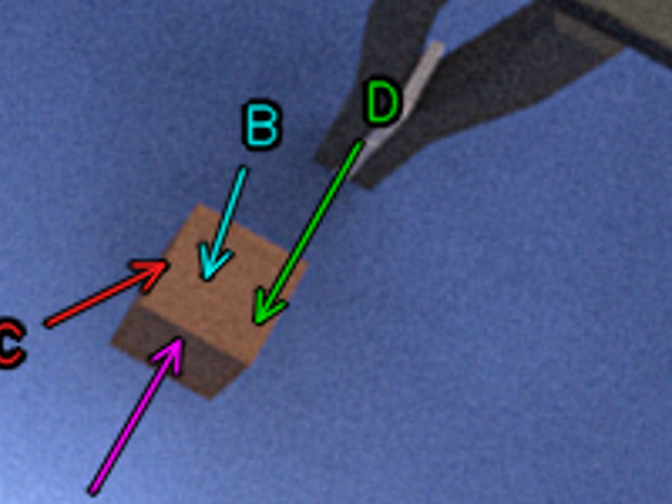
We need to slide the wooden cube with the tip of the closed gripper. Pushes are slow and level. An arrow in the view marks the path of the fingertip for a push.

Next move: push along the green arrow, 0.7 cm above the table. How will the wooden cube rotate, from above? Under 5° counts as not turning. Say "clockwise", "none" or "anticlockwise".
clockwise
